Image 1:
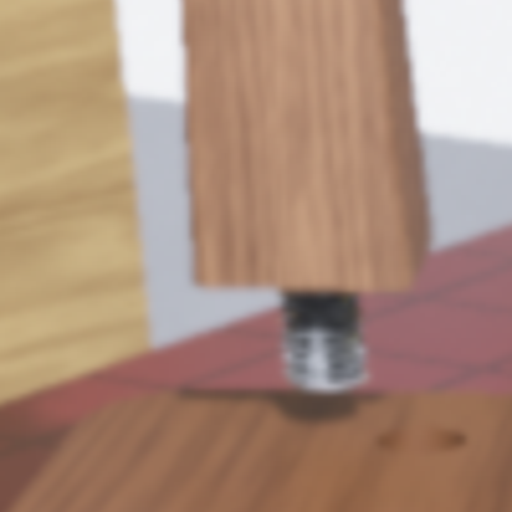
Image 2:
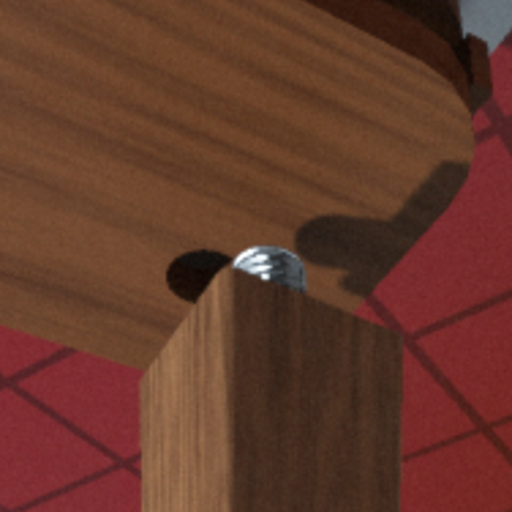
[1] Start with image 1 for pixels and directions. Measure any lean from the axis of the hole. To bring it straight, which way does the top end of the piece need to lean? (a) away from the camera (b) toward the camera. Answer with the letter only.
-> a
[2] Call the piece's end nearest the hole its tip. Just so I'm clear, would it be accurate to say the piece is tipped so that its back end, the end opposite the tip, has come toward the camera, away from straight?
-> Yes
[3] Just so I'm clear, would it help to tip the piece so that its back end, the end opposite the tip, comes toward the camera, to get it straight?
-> No
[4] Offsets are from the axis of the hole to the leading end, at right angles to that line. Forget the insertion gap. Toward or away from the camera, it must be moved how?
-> Toward the camera
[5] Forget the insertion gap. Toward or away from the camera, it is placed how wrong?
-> Too far away from the camera
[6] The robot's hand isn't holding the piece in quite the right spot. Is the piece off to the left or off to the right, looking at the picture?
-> It's off to the left.
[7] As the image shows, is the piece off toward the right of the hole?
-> No
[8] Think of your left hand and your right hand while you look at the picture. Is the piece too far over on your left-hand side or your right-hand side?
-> It's too far over on the left-hand side.
